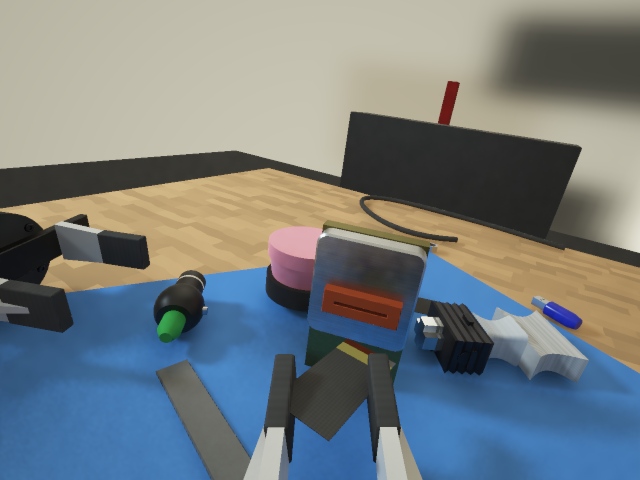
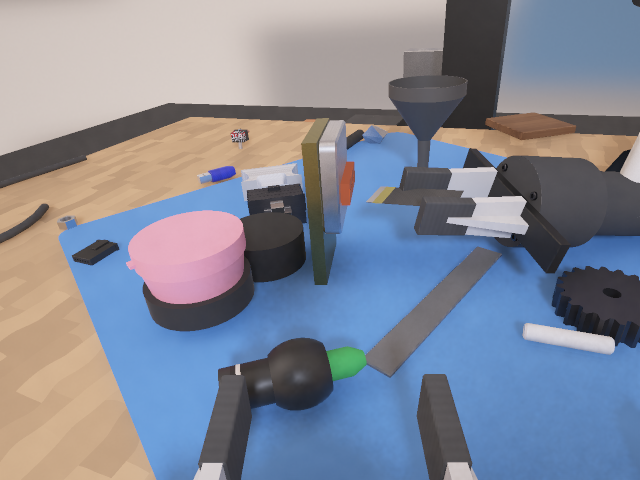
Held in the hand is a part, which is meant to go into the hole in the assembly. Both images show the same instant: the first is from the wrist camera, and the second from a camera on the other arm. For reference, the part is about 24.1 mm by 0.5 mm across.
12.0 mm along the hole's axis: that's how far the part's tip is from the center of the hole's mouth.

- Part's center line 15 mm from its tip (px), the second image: (397, 195)
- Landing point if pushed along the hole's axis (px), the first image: (374, 334)
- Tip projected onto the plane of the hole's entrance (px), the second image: (354, 194)

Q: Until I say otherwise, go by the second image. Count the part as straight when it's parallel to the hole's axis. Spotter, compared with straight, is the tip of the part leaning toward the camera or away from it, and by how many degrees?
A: Away from the camera, 20°

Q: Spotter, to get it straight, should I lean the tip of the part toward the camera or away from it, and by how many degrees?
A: Toward the camera, 20°
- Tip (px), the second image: (373, 194)
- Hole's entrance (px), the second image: (352, 182)

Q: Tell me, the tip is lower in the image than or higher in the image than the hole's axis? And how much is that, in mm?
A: 7.1 mm lower

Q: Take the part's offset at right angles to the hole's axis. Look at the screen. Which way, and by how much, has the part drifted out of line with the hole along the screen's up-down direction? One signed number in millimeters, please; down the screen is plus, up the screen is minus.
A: +7.1 mm

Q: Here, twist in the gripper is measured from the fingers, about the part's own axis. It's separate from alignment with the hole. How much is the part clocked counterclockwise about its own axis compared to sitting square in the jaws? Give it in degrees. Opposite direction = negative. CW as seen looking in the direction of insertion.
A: -12
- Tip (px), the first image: (370, 350)

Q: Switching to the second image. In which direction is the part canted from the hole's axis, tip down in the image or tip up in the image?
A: Up

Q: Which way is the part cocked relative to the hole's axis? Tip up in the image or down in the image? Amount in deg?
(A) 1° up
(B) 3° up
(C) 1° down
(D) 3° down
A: B
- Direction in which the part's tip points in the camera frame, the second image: [-0.88, -0.11, 0.47]
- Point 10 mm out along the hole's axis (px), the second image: (369, 182)

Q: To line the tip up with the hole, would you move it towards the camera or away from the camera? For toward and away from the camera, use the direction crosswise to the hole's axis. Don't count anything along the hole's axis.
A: Towards
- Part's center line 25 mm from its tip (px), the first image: (341, 378)
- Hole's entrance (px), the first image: (360, 309)

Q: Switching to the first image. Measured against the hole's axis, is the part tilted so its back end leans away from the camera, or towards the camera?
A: Towards

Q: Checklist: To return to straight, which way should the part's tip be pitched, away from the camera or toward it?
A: The tip should be pitched 4° toward the camera.

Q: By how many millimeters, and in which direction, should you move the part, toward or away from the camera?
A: 10.9 mm toward the camera
